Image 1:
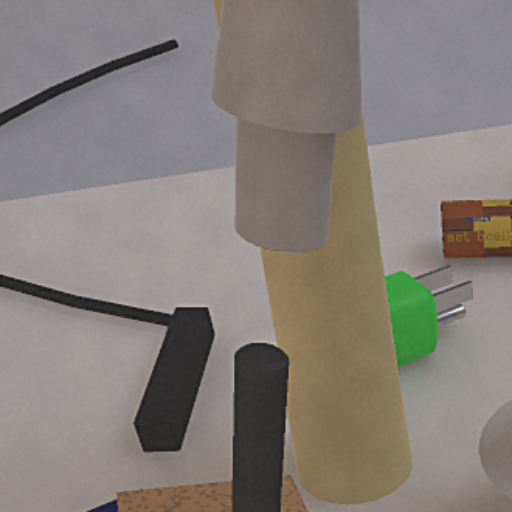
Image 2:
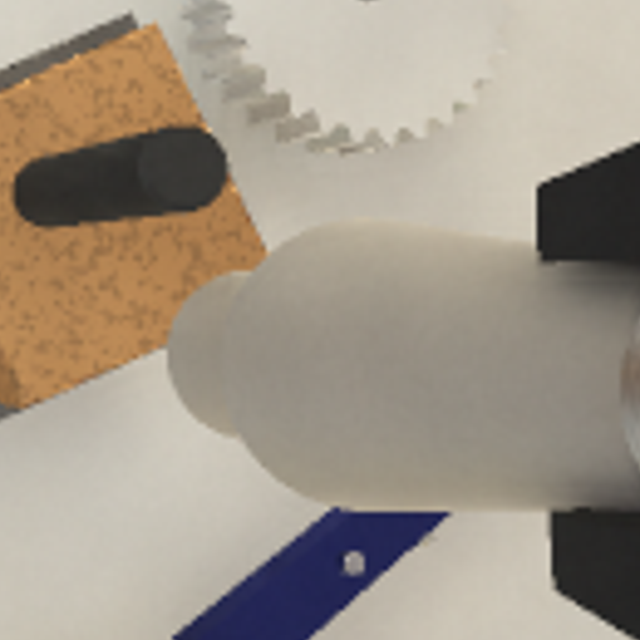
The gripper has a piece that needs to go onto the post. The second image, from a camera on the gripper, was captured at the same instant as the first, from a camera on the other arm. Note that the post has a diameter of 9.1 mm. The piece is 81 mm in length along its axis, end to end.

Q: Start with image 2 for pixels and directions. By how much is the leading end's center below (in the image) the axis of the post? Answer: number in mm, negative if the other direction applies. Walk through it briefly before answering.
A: Leading end at (252, 355), post at (186, 167)
Gap along the axis ≈ 13.8 mm
Pushed straight on, it lands at (192, 350)
Its miss has a component of 182.5 px toward the bottom of the picture
Scale that way ≈ 9.84 px/mm
Offset = 182.5 / 9.84 = 18.5 mm
Answer: 18.5
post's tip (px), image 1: (262, 353)
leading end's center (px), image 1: (281, 233)
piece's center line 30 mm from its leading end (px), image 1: (290, 50)
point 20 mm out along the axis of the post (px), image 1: (266, 241)
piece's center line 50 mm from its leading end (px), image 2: (588, 381)
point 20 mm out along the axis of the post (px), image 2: (275, 152)
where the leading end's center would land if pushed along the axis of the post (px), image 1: (278, 304)
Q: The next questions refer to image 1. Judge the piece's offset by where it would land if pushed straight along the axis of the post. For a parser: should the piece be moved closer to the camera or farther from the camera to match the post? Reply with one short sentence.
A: It should be moved closer to the camera.
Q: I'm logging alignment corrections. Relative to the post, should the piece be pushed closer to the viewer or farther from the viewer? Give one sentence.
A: It should be pushed closer to the viewer.
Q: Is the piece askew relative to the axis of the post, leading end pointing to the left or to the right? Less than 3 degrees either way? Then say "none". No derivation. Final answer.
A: none
